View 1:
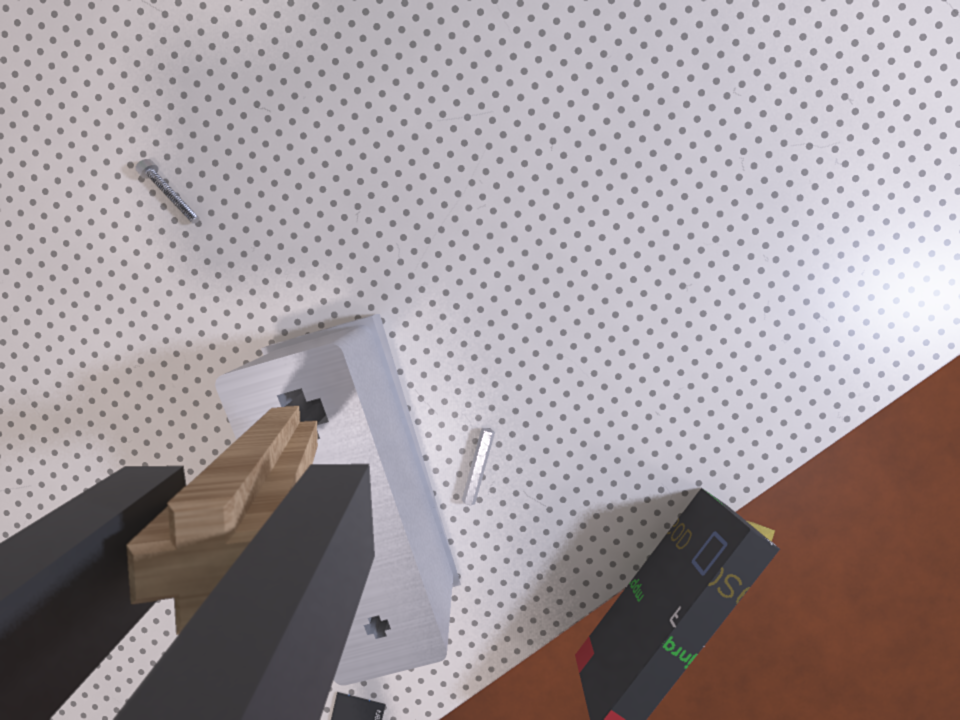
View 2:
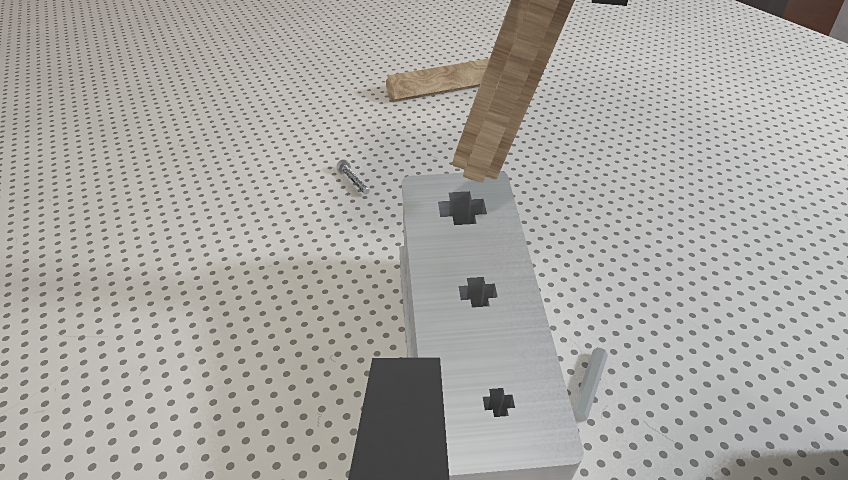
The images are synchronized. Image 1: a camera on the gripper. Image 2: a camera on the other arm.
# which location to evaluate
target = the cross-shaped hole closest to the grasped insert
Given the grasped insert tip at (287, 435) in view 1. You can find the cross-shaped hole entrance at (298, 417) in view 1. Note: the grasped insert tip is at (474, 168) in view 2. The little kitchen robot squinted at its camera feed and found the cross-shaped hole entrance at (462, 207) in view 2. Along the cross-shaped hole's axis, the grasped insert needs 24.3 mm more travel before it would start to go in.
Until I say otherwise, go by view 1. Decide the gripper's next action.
Swing the grasped insert's tail end 14.0 degrees to the left and 8.5 degrees toward the bottom of the picture, pivoting on its tip. Twist it 15.5 degrees anticlockwise, as seen from its tail end. Shift the grasped insert 4 mm to the left and 1 mm toward the bottom of the picture. Then push it straight in.

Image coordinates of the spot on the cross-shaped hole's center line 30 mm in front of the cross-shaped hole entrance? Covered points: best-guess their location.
(269, 443)

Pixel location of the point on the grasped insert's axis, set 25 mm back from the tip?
(277, 450)

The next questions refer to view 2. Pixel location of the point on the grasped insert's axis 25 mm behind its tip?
(493, 121)

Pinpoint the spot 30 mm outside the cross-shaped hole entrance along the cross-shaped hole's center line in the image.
(465, 159)

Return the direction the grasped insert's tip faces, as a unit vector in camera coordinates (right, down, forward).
[-0.26, 0.72, 0.64]

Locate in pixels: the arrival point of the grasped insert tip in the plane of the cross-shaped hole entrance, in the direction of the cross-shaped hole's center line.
(471, 207)

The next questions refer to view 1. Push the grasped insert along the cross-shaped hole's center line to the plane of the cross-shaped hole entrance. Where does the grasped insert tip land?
(308, 414)
